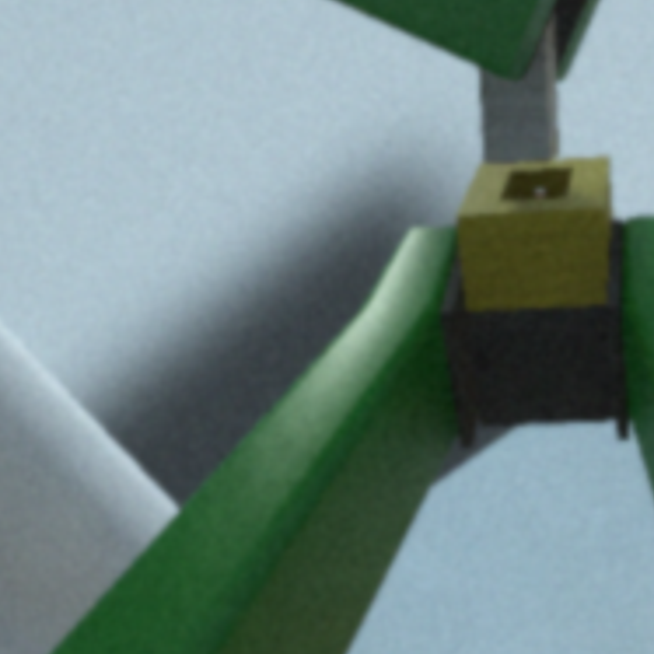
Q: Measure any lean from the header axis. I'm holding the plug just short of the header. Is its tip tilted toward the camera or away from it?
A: Toward the camera.

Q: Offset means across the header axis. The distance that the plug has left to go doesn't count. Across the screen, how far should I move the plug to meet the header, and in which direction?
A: 1.3 mm to the right

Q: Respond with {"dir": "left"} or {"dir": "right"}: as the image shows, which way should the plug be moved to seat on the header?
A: {"dir": "right"}

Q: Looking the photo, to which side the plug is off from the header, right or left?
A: Left

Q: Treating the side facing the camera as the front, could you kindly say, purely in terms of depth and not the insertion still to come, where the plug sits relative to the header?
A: In front of it

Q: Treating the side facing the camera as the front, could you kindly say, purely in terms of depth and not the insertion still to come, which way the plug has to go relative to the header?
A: Toward the back

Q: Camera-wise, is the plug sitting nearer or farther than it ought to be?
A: nearer
